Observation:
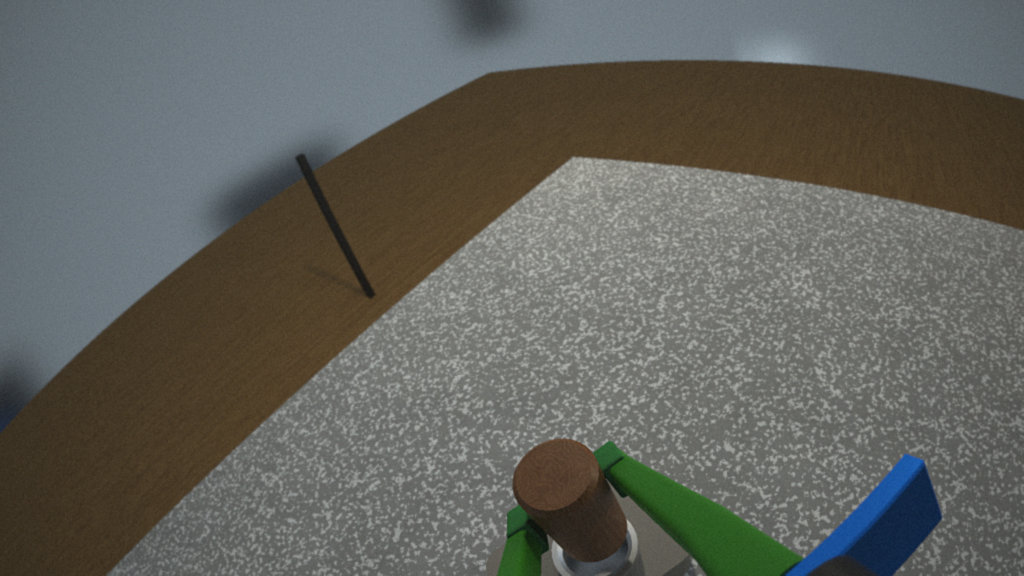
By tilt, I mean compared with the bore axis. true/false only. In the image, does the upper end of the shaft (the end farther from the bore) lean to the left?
true
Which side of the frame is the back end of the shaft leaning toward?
Left
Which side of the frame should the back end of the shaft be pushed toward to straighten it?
Right
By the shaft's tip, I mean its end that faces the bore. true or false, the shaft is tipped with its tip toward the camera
false
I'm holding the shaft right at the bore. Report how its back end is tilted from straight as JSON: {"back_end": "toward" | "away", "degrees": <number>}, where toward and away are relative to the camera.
{"back_end": "toward", "degrees": 2}
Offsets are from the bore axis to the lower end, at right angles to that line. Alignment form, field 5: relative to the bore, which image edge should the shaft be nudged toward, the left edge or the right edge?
Left edge
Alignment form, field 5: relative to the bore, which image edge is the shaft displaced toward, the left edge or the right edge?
Right edge
